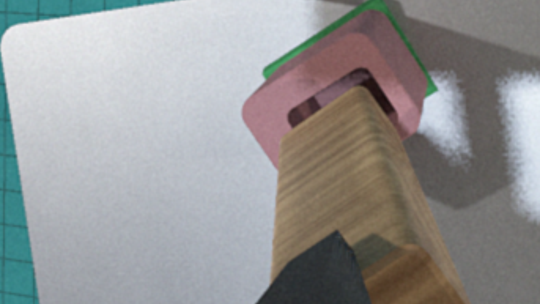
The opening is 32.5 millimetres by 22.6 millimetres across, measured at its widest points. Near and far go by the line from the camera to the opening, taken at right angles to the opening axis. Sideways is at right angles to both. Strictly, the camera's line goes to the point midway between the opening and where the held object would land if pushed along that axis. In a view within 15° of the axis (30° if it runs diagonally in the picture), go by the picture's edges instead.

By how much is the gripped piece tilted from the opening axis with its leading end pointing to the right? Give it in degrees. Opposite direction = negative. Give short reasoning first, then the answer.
Leading end at (338, 139)
50 mm back along its center line: (347, 191)
If it were straight, that would be at (311, 195)
The difference has a component of 30.4 px to the right
At about 3.94 px/mm, that's 30.4 / 3.94 = 7.7 mm
Its rear end leans asin(7.7 / 50) = 9° that way, so its leading end points to the left
So: -9

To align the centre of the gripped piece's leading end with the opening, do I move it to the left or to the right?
left

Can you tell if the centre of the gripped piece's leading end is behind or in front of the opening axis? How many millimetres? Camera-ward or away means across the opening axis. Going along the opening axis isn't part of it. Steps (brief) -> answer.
Leading end at (338, 139), opening at (342, 117)
Gap along the axis ≈ 16.5 mm
Pushed straight in, it lands at (345, 124)
Its miss has a component of 4.9 px away from the viewer
Scale that way ≈ 2.94 px/mm
Offset = 4.9 / 2.94 = 1.7 mm
So: 1.7 mm behind

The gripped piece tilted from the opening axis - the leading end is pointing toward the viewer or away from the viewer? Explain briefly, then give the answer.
Leading end at (338, 139)
50 mm back along its center line: (347, 191)
If it were straight, that would be at (311, 195)
The difference has a component of 18.7 px toward the viewer
At about 3.66 px/mm, that's 18.7 / 3.66 = 5.1 mm
Its rear end leans asin(5.1 / 50) = 6° that way, so its leading end points away from the viewer
So: away

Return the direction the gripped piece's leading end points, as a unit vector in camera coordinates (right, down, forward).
[0.00, -0.23, 0.97]

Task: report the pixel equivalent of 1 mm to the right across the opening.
3.1
